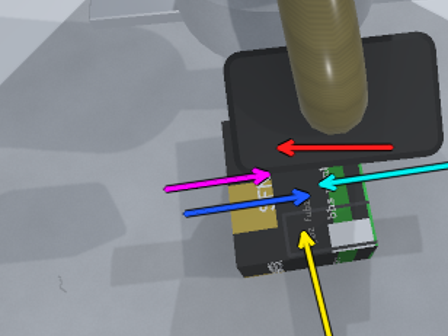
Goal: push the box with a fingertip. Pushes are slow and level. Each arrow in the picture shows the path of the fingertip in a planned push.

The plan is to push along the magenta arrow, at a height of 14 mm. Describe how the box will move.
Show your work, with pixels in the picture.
The push goes from (166, 189) to (266, 174).
In the picture, it goes mostly right.
The center of mass is at (296, 190).
The push's line passes above the center of mass.
Pushing right, above the center of mass, turns it clockwise.
Answer: It slides, and turns clockwise by about 5° (seen from above).
